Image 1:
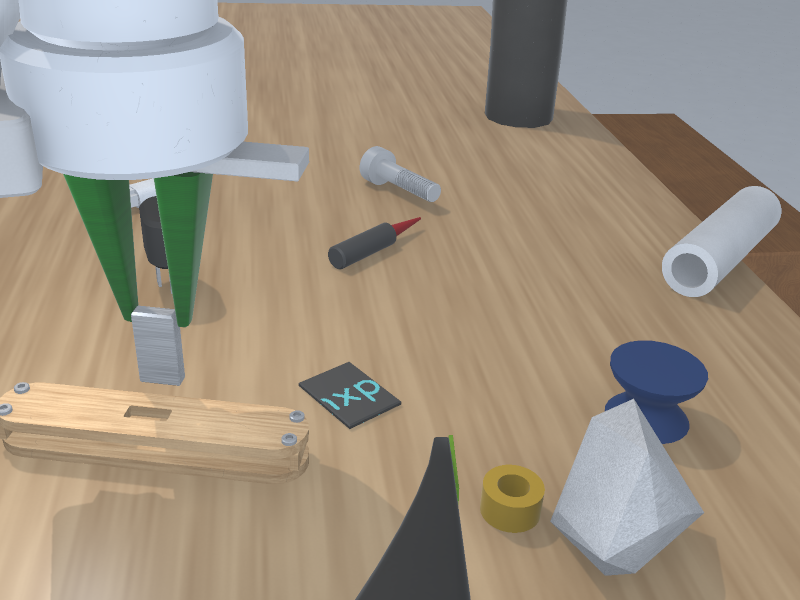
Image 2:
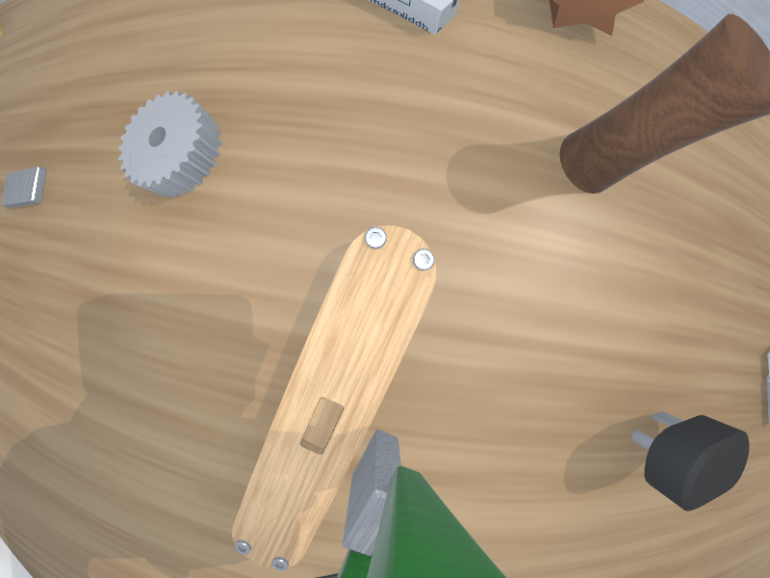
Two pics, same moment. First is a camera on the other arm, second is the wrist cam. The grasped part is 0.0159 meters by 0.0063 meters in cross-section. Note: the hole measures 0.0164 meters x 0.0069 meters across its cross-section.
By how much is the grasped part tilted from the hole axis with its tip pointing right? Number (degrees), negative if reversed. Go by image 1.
0

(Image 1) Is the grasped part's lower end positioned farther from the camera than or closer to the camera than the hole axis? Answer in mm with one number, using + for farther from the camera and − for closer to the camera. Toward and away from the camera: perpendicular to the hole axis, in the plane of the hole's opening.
14.4

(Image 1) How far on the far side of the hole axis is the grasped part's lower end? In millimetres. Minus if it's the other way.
14.4

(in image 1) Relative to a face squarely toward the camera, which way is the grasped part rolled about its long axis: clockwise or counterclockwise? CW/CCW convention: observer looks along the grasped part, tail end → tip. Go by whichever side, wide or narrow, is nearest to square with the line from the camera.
clockwise

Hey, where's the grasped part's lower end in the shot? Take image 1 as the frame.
(162, 380)

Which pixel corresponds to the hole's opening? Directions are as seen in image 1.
(148, 413)

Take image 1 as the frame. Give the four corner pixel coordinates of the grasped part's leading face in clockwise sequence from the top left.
(147, 374), (183, 378), (179, 386), (142, 382)

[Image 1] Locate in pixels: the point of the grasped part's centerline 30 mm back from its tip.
(154, 313)

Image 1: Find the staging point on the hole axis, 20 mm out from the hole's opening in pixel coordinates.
(142, 368)

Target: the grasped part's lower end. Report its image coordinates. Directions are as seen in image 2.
(374, 456)

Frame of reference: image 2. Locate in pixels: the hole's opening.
(321, 426)

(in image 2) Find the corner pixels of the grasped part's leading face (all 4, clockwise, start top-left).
(377, 430), (395, 437), (371, 480), (355, 473)

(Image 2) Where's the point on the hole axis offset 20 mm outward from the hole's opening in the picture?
(307, 459)

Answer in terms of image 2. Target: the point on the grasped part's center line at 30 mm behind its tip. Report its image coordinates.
(372, 523)

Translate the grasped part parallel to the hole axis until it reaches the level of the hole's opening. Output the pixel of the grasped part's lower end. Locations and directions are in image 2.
(374, 450)

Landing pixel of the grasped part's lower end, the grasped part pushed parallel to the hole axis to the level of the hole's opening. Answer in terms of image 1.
(163, 387)
